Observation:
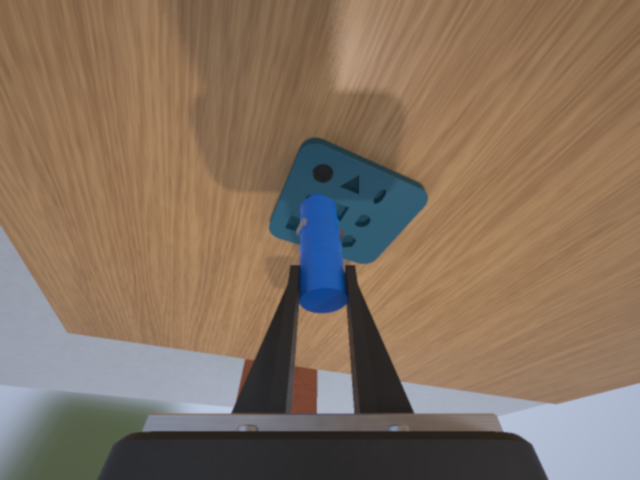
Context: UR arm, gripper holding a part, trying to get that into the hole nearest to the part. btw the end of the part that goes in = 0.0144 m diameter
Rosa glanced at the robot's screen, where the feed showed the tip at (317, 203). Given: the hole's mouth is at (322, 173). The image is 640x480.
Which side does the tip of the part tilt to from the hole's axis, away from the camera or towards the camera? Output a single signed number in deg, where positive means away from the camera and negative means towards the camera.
-1.2
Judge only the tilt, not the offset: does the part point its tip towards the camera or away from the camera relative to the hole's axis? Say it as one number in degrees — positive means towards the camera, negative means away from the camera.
1.2
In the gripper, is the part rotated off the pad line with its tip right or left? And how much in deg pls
left, 2.9 deg
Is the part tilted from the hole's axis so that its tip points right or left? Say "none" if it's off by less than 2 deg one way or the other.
left
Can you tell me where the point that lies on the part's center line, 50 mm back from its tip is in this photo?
(321, 269)
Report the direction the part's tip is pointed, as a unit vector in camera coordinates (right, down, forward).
[-0.05, -0.70, 0.71]
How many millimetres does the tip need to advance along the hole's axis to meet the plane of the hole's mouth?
34.3 mm
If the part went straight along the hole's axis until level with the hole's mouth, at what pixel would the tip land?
(318, 173)
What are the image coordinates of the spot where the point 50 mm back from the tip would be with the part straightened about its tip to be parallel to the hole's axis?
(316, 268)
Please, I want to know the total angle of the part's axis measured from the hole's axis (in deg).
3.1 deg
